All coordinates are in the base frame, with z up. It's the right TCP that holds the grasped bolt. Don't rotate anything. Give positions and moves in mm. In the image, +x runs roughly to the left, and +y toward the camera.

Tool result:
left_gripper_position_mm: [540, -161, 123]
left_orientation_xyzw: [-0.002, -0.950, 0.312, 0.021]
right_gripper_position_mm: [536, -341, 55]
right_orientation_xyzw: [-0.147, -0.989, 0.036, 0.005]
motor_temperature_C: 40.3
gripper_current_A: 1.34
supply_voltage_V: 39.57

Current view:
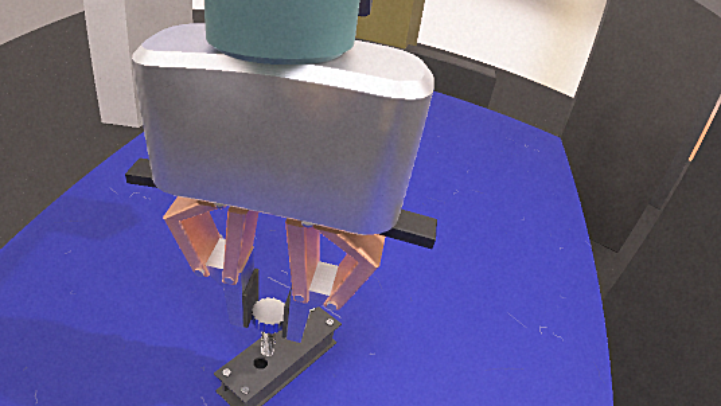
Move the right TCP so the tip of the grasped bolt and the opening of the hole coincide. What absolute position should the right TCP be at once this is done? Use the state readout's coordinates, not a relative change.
[540, -337, 48]
